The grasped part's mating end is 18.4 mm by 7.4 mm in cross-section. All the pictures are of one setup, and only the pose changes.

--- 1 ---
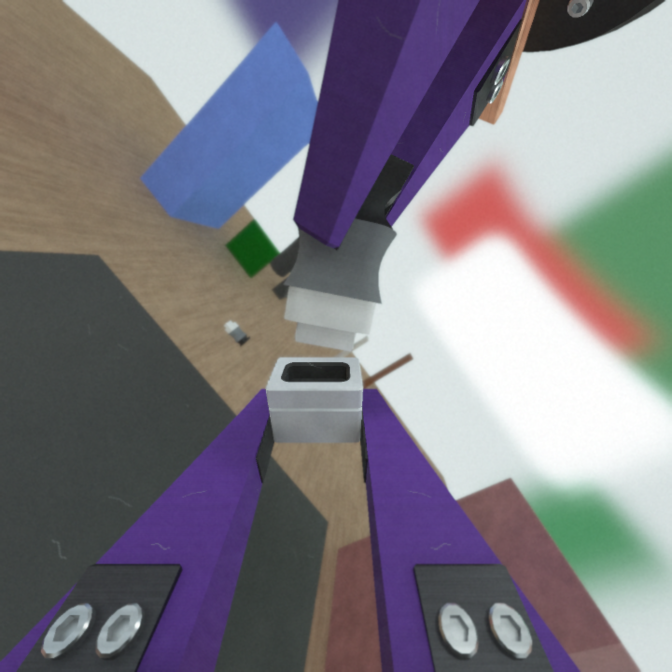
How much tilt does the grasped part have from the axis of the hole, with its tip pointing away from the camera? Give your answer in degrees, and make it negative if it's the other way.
-16
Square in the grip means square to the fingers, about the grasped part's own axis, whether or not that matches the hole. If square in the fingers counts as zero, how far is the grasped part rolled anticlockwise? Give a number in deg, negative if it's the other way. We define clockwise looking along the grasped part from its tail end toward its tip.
+25
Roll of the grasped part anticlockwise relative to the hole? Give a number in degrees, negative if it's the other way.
+1
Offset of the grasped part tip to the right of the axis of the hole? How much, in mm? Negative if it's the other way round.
+3
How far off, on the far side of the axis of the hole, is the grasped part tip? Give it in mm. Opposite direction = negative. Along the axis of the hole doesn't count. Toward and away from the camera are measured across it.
0
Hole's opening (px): (316, 371)

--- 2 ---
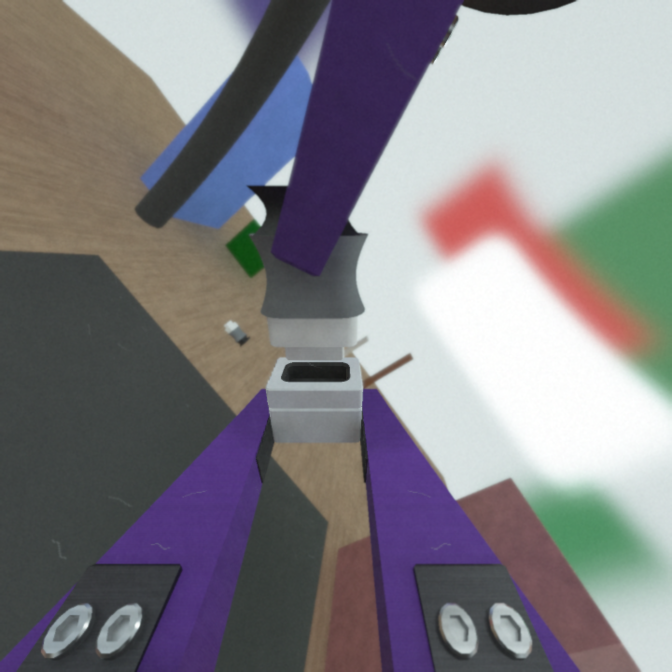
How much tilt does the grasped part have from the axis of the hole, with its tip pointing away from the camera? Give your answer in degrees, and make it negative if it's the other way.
0
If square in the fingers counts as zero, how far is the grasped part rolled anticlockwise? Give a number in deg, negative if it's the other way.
0
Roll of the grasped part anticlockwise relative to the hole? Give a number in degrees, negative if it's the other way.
0
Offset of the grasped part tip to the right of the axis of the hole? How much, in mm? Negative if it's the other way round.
0
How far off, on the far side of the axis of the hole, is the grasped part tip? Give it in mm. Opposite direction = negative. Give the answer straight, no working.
0
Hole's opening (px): (316, 371)

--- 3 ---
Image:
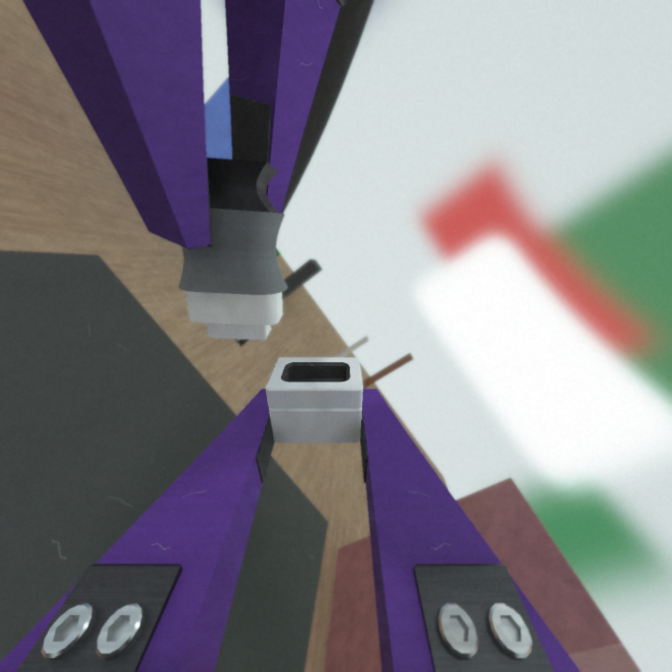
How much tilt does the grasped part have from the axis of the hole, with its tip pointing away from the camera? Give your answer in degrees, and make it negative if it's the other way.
0
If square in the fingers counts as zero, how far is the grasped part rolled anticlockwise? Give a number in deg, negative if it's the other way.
+24
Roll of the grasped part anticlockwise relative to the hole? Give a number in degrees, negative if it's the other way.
+2
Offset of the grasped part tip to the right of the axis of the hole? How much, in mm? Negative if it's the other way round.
-23
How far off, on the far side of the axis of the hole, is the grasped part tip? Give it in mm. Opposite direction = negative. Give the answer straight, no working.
+10
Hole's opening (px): (316, 371)

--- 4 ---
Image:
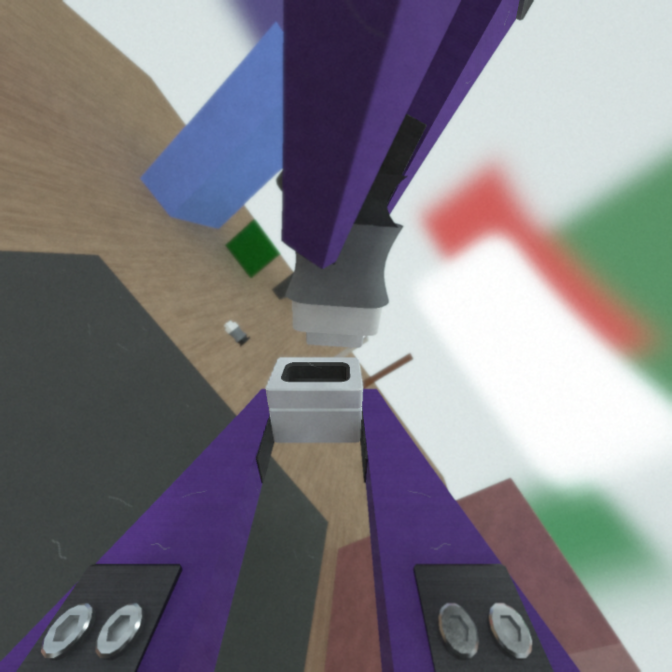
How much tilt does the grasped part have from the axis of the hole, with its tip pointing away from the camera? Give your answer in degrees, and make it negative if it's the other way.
+5
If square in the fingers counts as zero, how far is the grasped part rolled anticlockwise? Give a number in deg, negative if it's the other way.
+26
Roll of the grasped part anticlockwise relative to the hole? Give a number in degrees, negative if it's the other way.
0
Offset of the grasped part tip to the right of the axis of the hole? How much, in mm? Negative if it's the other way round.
+6
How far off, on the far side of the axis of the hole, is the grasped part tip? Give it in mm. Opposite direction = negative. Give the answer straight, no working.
+3
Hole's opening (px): (316, 371)

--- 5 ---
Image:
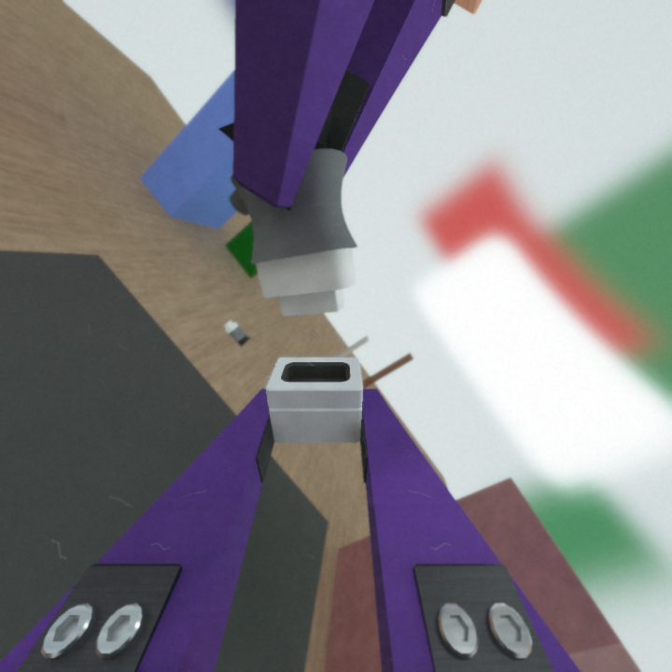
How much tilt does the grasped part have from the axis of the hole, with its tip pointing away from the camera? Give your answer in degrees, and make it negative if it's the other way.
-9
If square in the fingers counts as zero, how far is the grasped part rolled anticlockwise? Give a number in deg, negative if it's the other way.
0
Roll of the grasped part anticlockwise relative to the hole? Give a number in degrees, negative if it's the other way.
-17
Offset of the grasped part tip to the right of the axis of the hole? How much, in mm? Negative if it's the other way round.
0
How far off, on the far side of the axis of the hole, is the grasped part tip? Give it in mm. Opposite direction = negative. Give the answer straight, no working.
0
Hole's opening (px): (316, 371)
